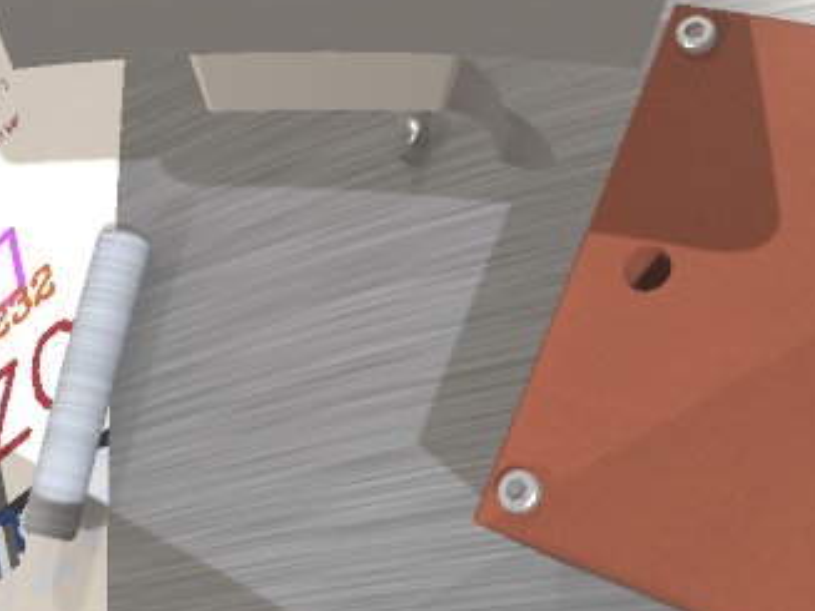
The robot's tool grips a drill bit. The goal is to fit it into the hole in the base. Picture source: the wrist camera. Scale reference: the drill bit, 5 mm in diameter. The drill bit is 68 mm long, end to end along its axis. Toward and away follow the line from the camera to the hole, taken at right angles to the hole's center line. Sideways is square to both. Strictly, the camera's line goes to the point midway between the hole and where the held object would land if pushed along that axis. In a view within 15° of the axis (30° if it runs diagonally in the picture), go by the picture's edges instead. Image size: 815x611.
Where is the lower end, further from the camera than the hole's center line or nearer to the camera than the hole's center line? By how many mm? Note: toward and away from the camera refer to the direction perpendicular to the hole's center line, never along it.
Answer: Nearer, 0.9 mm

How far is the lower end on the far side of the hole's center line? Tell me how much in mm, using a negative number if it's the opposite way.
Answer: -0.9

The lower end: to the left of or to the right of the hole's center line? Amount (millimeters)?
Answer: Left, 1.3 mm

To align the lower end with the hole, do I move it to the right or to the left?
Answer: Right

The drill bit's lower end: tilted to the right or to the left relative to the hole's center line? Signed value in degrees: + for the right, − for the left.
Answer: 0

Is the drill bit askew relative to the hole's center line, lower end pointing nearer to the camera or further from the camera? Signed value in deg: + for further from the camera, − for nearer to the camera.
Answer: 6

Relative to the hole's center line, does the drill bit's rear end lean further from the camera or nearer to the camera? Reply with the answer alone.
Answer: Nearer

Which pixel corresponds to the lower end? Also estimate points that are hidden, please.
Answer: (533, 161)

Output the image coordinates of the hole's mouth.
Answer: (647, 268)

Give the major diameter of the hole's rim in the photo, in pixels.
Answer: 51 px

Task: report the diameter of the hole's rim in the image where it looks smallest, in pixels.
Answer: 44 px

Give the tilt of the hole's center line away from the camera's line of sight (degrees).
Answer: 31 degrees

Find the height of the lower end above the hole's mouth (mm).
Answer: 31.1 mm

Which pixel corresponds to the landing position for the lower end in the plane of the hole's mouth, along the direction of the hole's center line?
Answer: (643, 279)

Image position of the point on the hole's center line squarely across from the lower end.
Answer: (538, 147)

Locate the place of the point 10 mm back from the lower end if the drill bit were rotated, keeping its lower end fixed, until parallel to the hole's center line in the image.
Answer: (486, 113)
